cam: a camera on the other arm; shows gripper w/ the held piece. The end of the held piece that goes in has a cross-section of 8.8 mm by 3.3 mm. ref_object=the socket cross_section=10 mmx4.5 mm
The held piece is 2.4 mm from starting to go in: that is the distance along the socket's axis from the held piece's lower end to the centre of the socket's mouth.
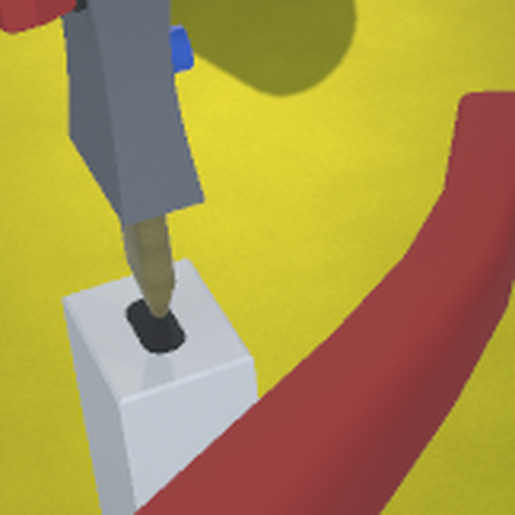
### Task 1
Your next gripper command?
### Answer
It's lined up and straight, so push it straight in.

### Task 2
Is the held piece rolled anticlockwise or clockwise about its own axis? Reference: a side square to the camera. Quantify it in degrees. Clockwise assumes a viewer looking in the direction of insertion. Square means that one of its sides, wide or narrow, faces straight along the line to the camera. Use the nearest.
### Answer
anticlockwise, 14°

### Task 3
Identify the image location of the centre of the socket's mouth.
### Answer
[155, 325]

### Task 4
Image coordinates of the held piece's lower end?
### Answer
[156, 306]

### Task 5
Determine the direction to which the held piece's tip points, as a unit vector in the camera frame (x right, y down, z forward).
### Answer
[-0.02, 0.85, 0.53]

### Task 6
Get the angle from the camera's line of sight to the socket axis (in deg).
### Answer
52°

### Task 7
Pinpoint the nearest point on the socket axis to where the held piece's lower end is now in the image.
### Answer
[152, 306]

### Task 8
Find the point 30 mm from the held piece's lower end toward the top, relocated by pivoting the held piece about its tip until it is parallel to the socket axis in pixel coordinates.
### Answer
[119, 60]

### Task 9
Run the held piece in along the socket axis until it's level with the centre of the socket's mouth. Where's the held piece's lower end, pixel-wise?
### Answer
[158, 324]
